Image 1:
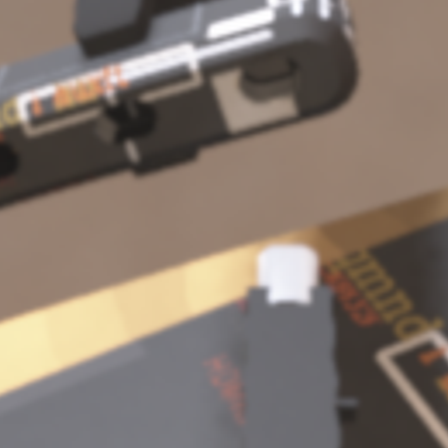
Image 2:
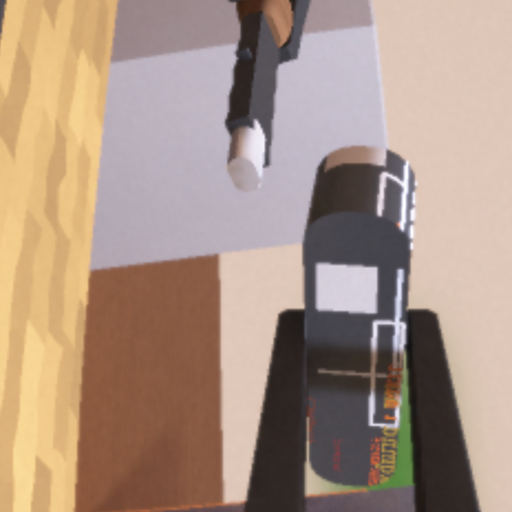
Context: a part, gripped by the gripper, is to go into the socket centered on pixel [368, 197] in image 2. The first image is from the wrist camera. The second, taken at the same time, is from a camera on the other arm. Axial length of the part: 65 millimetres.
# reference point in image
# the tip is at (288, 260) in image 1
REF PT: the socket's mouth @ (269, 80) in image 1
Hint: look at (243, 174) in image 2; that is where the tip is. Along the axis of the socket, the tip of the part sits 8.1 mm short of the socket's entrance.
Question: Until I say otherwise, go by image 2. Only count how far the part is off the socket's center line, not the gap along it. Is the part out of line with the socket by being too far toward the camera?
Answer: No

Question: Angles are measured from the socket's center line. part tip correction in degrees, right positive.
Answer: -6

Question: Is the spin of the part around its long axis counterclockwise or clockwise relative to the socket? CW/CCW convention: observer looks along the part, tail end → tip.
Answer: clockwise

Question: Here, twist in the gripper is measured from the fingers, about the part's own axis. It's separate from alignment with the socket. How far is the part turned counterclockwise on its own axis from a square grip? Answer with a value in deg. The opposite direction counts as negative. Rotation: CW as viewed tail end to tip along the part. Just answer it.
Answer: 0

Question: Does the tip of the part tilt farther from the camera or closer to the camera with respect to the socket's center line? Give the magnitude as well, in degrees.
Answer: 2 degrees closer
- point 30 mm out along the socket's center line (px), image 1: (266, 191)
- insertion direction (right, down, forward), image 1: [0.03, -0.60, 0.80]
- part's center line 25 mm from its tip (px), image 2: (254, 88)
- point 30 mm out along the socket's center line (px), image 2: (382, 83)
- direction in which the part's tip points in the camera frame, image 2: [0.00, 0.66, -0.75]
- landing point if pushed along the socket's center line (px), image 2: (234, 209)
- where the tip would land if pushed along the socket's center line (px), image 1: (288, 229)

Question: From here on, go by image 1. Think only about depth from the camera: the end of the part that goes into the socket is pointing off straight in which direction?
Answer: Toward the camera

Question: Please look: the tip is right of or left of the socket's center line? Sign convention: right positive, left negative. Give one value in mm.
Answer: 2
